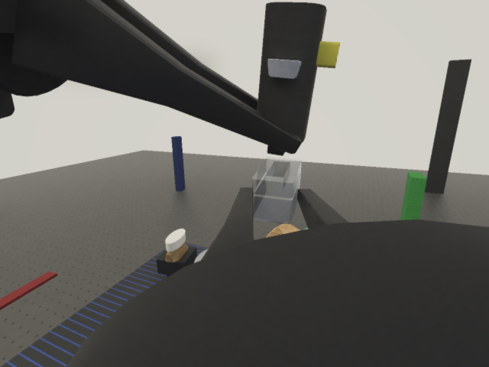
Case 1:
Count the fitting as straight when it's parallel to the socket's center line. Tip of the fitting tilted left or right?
Left
